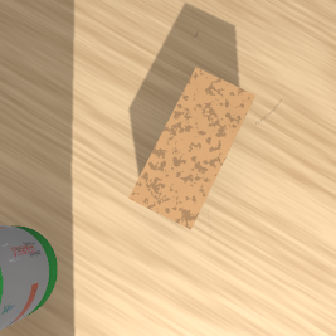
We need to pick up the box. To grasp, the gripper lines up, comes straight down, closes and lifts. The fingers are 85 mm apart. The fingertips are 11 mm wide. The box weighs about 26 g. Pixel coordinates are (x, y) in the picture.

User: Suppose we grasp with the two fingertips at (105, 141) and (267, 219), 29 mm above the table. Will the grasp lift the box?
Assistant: Yes.
